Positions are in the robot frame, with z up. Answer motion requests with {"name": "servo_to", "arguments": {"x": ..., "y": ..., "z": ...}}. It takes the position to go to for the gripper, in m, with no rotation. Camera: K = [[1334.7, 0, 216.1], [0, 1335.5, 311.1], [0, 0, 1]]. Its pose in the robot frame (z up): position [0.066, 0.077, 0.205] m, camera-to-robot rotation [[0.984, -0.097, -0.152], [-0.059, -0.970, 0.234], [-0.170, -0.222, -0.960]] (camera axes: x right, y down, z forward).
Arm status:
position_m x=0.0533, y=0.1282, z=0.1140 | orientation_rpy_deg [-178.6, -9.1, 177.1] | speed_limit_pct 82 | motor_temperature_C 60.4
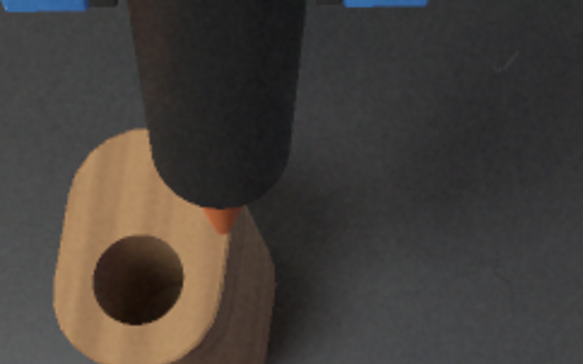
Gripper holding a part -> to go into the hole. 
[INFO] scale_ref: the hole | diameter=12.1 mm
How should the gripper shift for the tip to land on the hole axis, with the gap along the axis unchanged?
{"name": "servo_to", "arguments": {"x": 0.0415, "y": 0.1232, "z": 0.1140}}
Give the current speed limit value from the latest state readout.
82%
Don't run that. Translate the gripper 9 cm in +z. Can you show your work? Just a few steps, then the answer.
Now at x=0.0533, y=0.1282, z=0.1140
Move by x=0.0000, y=0.0000, z=0.0900
x: 0.0533 + 0.0000 = 0.0533
y: 0.1282 + 0.0000 = 0.1282
z: 0.1140 + 0.0900 = 0.2040
Answer: {"name": "servo_to", "arguments": {"x": 0.0533, "y": 0.1282, "z": 0.2040}}
